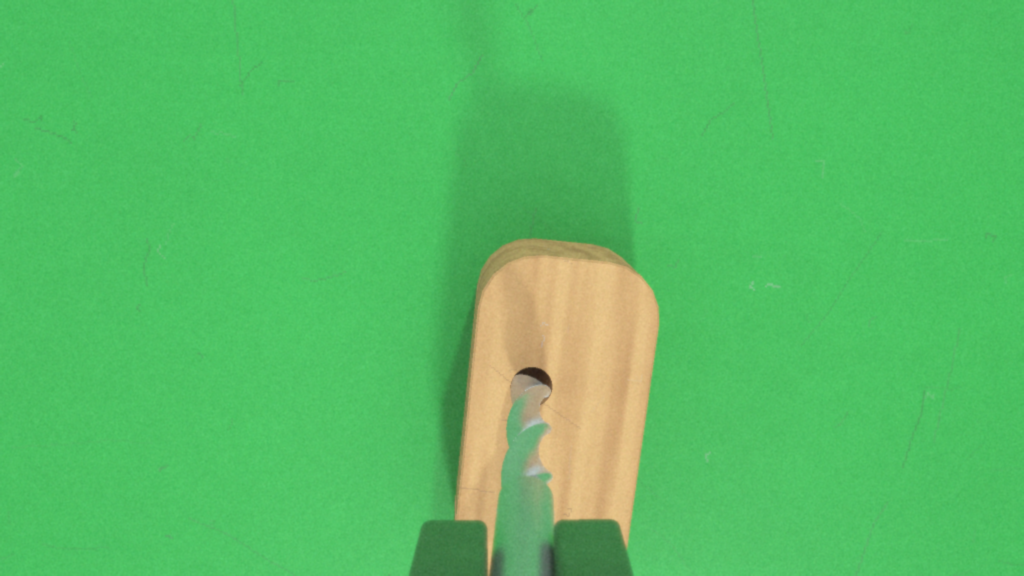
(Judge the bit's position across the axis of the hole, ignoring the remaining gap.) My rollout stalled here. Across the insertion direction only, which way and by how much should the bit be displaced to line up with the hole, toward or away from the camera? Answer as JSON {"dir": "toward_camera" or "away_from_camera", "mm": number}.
{"dir": "away_from_camera", "mm": 0.8}
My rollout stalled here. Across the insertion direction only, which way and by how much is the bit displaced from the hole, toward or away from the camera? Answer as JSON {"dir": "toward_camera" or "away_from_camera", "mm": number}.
{"dir": "toward_camera", "mm": 0.8}
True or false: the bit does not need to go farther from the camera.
False
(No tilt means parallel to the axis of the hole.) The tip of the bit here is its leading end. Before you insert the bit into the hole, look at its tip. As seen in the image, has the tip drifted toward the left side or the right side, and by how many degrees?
The right side, 5 degrees
